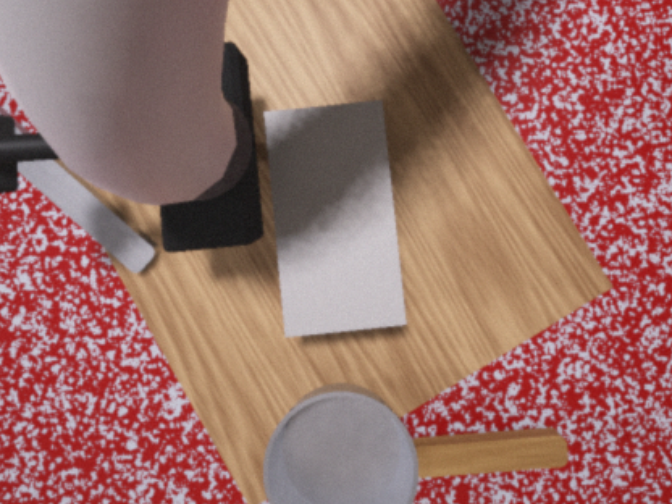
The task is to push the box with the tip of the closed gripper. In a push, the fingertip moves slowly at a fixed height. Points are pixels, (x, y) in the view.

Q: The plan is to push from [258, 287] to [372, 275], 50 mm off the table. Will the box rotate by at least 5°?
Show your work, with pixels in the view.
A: In the view, it goes mostly right.
The center of mass is at [335, 214].
The push's line passes below the center of mass.
Pushing right, below the center of mass, turns it counterclockwise.
Answer: Yes.
